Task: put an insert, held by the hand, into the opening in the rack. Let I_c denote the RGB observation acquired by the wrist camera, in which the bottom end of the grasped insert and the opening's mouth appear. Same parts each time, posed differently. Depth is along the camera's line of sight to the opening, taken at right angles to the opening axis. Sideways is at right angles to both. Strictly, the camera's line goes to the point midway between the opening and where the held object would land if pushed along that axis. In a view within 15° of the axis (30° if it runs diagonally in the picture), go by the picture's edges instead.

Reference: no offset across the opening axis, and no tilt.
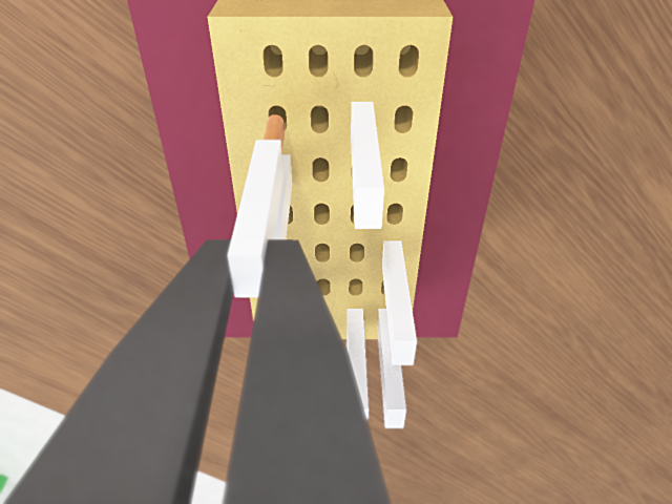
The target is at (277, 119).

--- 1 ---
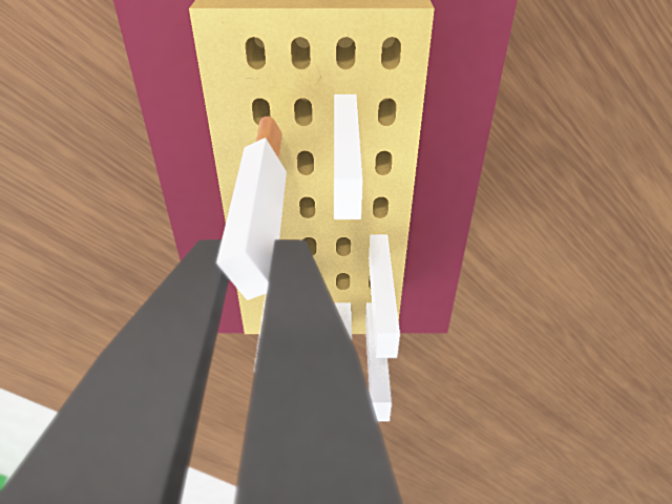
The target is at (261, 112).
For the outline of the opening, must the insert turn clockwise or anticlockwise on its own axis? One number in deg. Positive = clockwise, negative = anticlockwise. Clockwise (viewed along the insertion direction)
25
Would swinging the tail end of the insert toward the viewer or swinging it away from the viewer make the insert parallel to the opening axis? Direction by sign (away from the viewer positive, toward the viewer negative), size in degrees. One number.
1
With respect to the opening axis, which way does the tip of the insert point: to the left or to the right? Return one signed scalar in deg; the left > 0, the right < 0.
1
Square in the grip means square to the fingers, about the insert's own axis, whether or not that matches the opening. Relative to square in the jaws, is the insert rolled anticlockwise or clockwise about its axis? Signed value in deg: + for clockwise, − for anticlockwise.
-25
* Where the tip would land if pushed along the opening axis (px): (273, 118)

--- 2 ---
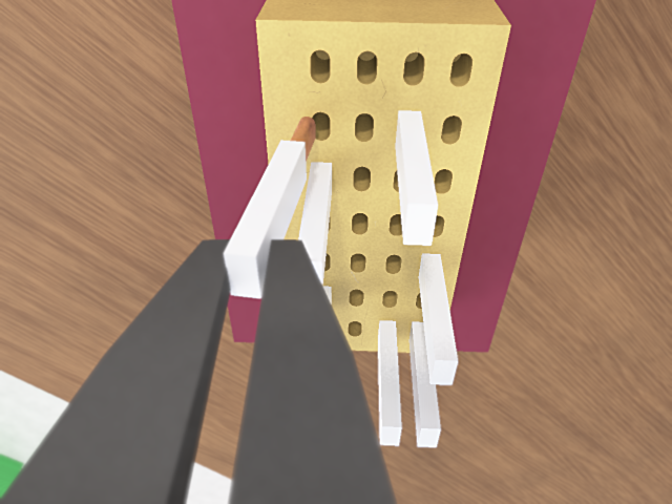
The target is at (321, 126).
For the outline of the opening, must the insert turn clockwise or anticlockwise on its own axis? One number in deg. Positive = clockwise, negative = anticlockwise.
0
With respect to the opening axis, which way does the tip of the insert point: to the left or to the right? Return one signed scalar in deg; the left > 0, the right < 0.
-6
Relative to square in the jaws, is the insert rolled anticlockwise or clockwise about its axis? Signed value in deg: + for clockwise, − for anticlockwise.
0
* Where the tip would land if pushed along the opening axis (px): (307, 128)

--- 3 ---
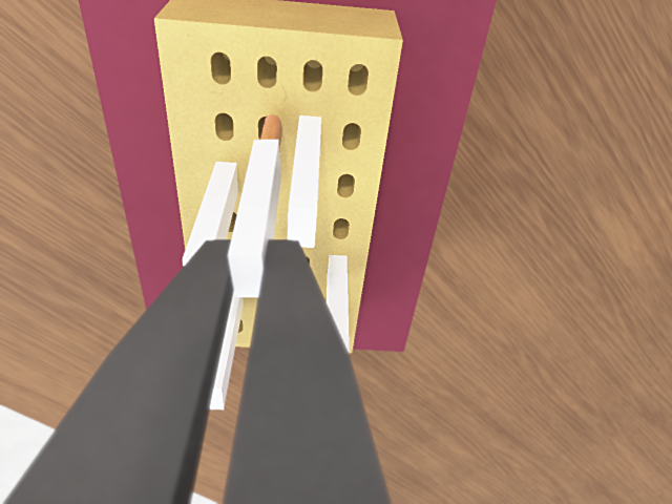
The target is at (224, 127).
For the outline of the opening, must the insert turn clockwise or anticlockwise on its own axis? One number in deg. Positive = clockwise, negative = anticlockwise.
5
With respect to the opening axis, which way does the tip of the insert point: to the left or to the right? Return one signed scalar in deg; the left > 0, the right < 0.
1
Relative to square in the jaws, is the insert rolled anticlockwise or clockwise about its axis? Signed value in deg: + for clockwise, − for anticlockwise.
0
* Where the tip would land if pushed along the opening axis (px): (274, 125)

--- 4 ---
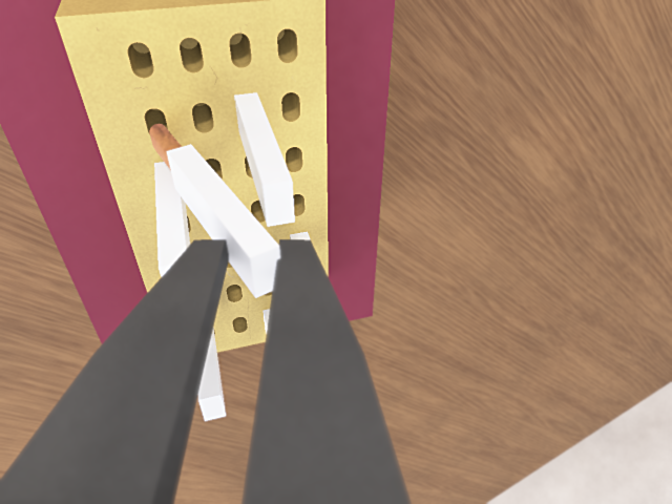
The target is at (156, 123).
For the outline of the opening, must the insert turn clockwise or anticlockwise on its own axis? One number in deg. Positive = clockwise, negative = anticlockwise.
0
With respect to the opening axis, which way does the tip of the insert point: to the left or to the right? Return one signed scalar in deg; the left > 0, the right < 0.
17
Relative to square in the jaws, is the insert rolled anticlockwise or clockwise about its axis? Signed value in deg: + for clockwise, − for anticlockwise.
1
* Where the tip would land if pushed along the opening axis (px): (159, 135)

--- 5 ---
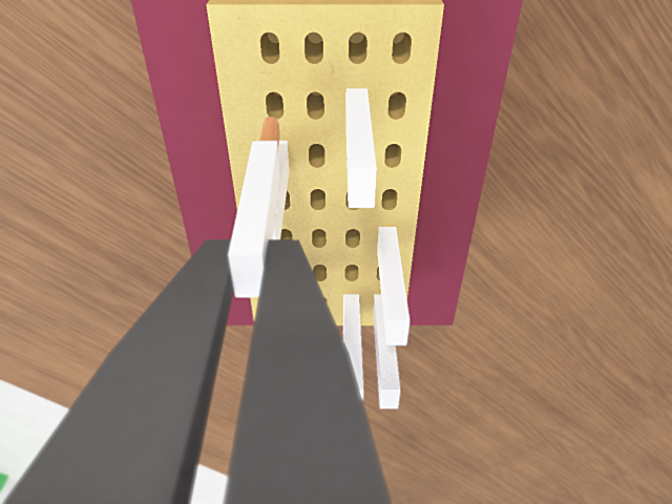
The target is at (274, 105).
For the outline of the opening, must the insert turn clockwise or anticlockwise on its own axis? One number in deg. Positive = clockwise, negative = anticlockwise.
0
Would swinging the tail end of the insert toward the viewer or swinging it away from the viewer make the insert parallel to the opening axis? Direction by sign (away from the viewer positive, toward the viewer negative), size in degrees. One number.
1
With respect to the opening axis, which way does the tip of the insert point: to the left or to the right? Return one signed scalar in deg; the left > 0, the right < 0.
1
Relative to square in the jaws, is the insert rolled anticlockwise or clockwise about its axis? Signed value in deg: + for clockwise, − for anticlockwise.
0
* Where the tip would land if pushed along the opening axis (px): (275, 111)
